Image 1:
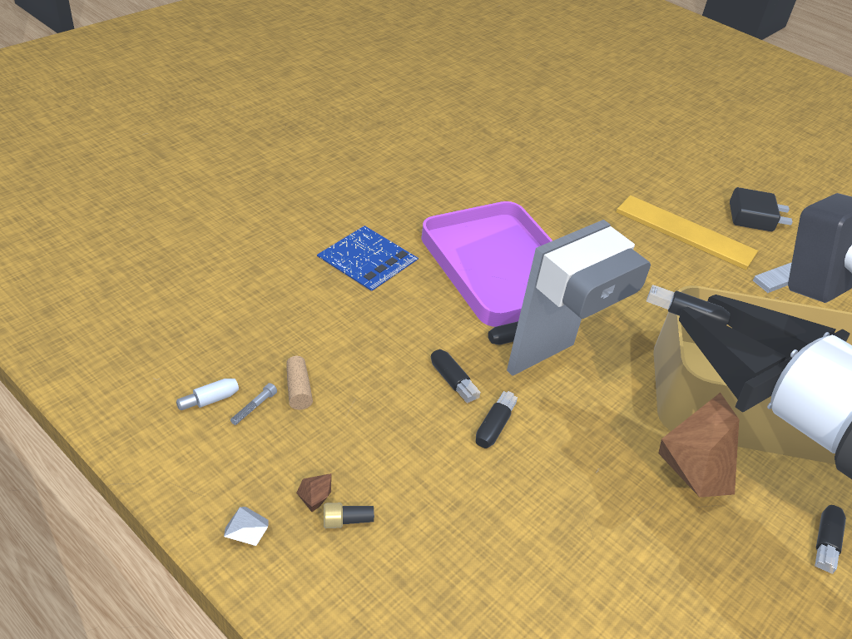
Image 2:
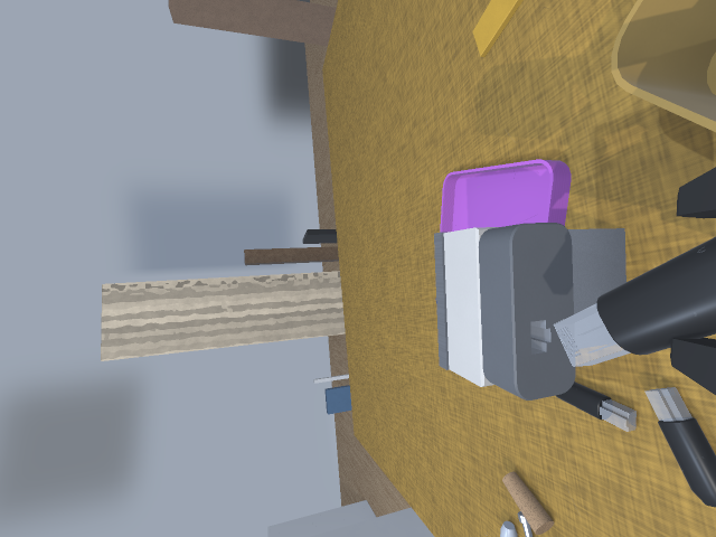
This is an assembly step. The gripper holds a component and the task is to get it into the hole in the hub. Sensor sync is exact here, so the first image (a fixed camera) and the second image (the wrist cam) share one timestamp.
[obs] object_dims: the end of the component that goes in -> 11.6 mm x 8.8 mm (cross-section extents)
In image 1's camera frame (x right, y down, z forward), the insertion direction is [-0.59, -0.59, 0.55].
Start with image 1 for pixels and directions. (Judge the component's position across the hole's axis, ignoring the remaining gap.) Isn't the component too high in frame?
Yes
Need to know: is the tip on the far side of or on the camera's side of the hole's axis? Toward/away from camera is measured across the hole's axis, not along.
Camera's side
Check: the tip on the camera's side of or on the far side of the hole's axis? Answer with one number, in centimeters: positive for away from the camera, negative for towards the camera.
-0.71
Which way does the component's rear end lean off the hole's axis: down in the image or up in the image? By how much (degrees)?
19° up
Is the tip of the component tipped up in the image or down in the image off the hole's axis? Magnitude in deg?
19° down
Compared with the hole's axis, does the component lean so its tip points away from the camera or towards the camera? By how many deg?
26° towards
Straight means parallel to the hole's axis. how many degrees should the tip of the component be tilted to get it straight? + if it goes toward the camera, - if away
-26°
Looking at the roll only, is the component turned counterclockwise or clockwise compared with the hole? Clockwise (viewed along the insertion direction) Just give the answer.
Clockwise
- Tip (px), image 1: (649, 293)
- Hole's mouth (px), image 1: (608, 291)
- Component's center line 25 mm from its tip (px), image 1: (686, 306)
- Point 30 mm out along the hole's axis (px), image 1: (640, 317)
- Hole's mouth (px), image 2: (538, 337)
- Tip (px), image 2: (571, 344)
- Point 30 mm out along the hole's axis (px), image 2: (627, 360)
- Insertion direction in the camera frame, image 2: [-0.29, -0.01, 0.96]
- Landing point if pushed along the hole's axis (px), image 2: (500, 326)
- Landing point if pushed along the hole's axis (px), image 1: (619, 270)
